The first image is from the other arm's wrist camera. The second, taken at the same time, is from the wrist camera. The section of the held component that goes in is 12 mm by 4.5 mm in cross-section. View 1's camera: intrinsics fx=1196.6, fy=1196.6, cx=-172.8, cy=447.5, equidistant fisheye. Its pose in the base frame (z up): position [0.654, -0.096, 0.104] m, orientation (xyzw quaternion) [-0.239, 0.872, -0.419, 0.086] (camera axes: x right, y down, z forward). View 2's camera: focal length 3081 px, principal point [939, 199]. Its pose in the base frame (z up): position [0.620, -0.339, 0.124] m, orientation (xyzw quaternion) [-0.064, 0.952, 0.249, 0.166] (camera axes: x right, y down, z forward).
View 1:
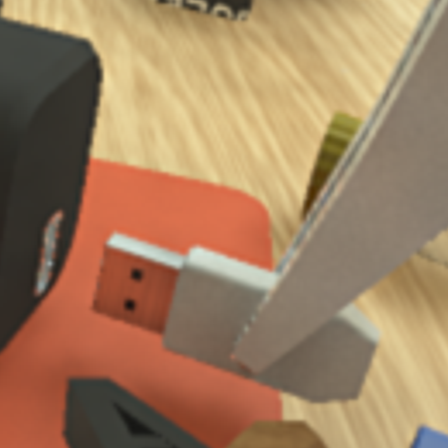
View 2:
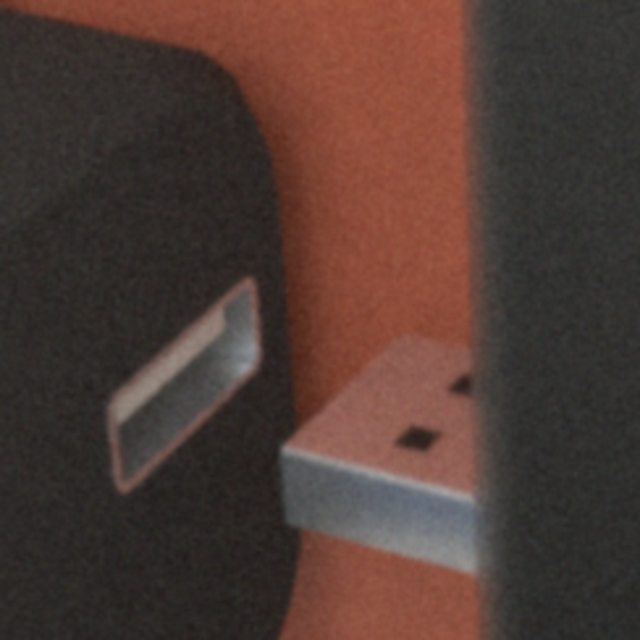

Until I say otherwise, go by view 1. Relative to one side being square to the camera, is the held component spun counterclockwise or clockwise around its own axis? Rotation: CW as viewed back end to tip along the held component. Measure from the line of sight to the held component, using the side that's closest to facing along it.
counterclockwise
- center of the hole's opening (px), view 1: [47, 254]
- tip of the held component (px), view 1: [102, 272]
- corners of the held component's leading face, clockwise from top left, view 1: [114, 231], [99, 299], [90, 311], [105, 243]
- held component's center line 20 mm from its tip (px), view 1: [226, 314]
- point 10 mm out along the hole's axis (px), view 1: [108, 274]
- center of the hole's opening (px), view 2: [187, 382]
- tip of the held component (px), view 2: [343, 424]
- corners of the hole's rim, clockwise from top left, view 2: [112, 404], [249, 282], [255, 362], [121, 487]
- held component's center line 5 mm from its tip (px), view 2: [433, 448]
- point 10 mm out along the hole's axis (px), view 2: [362, 427]
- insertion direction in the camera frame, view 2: [-0.94, -0.21, 0.28]
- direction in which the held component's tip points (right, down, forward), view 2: [-0.94, -0.21, 0.28]
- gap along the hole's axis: 9.0 mm
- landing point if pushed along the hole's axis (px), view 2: [185, 384]
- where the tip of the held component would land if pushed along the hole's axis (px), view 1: [47, 253]
